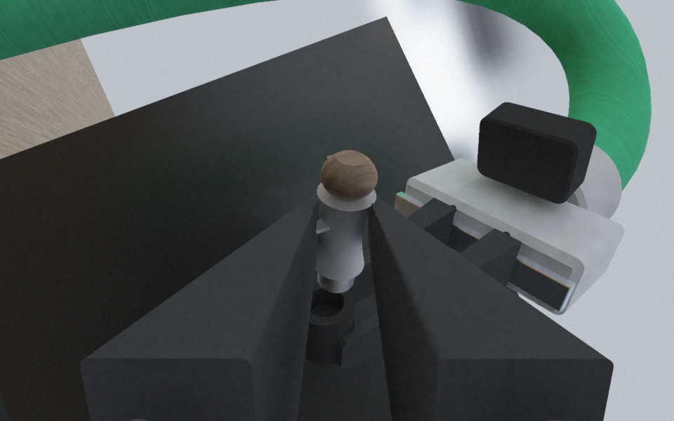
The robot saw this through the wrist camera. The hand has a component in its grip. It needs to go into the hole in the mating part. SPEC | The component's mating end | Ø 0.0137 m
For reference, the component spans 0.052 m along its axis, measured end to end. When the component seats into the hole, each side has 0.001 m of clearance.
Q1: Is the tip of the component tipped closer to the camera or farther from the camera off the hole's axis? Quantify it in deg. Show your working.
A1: Tip at (335, 279)
50 mm back along its center line: (350, 163)
If it were straight, that would be at (333, 158)
The difference has a component of 4.8 px closer to the camera
At about 1.52 px/mm, that's 4.8 / 1.52 = 3.2 mm
Its tail end leans asin(3.2 / 50) = 4° that way, so its tip points farther from the camera
=> 4° farther
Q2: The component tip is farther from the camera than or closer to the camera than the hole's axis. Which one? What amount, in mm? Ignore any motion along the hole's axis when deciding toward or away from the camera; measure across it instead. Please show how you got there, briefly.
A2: Tip at (335, 279), hole at (324, 302)
Gap along the axis ≈ 15.5 mm
Pushed straight in, it lands at (336, 309)
Its miss has a component of 7.6 px closer to the camera
Scale that way ≈ 1.88 px/mm
Offset = 7.6 / 1.88 = 4.0 mm
=> 4.0 mm closer
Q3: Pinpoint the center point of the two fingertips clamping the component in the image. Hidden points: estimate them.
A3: (343, 217)
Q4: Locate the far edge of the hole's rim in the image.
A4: (324, 288)
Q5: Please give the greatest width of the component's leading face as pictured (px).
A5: 35
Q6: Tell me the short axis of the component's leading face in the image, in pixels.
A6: 26
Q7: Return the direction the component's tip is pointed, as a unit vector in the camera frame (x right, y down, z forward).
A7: [-0.09, 0.79, 0.60]
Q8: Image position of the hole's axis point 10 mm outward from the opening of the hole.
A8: (324, 283)
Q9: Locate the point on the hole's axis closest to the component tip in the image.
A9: (323, 272)
